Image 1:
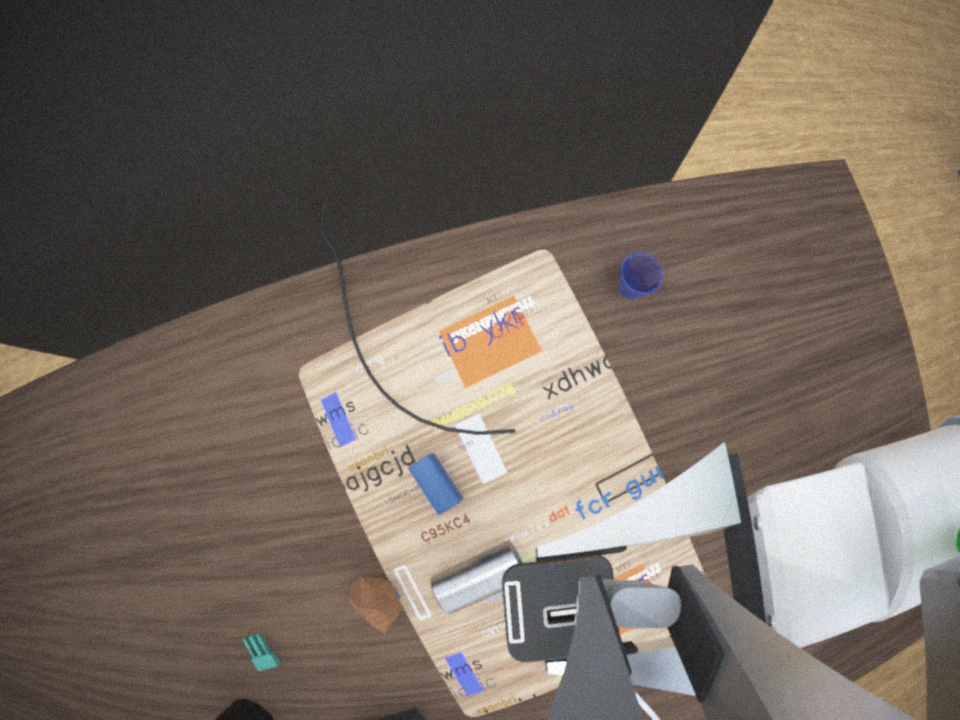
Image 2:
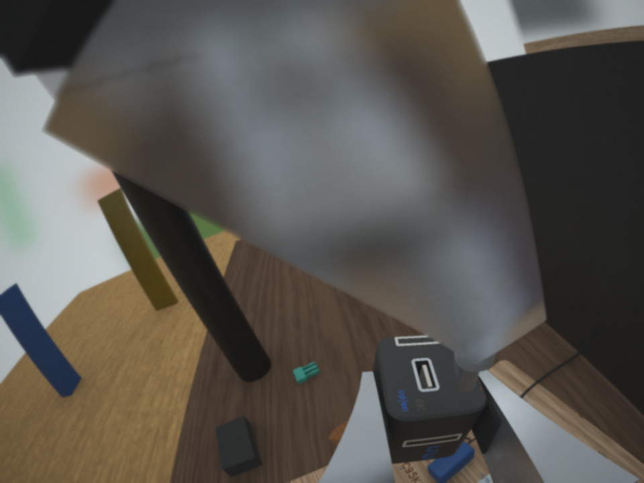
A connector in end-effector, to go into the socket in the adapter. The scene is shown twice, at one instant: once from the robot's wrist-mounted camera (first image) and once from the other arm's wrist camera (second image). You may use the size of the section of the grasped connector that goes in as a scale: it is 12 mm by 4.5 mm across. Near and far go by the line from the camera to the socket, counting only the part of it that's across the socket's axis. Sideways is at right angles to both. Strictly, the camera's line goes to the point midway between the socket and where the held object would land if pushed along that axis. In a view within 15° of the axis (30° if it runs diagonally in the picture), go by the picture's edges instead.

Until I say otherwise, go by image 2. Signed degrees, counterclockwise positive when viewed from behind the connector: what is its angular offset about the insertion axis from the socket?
-11

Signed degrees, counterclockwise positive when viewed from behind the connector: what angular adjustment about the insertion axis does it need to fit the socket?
+11

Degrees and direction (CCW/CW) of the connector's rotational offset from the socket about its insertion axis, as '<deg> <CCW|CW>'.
11 CW

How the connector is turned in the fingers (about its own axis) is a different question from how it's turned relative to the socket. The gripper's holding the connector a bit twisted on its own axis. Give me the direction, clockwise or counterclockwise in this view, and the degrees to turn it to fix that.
Counterclockwise, 8°

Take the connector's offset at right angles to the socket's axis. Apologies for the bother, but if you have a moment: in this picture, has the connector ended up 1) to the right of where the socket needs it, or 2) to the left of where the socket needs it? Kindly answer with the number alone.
1

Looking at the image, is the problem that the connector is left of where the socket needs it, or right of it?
It's right of it.

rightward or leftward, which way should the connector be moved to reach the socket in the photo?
leftward

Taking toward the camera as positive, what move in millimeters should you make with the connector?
-6.8 mm

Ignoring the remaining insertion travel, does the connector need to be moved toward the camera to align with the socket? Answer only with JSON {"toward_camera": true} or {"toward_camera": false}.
{"toward_camera": false}

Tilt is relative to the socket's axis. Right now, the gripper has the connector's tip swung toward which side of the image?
Right

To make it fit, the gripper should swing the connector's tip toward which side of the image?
Left

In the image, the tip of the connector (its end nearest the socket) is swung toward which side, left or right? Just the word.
right
